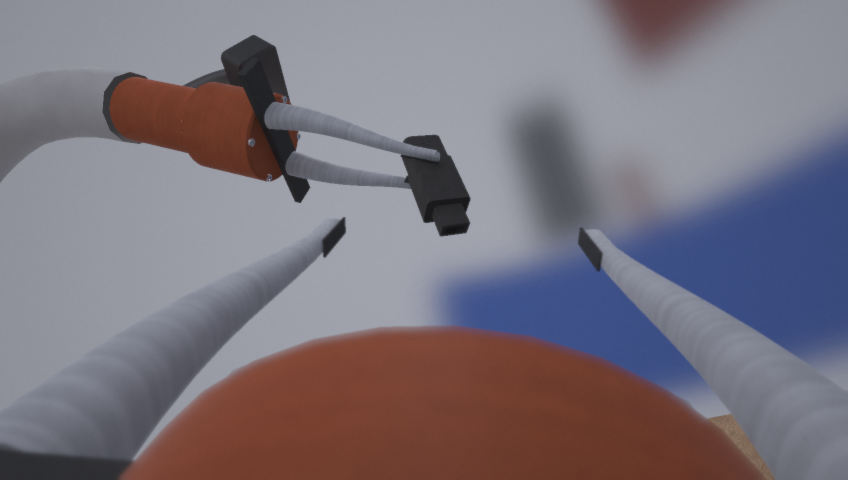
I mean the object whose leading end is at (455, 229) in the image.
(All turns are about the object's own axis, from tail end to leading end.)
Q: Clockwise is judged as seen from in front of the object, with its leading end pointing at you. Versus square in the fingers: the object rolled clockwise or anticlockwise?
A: clockwise

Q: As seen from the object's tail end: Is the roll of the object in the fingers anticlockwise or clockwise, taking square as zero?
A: anticlockwise

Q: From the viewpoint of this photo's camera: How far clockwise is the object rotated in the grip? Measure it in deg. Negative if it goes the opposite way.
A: 13

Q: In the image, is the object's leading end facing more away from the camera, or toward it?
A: toward
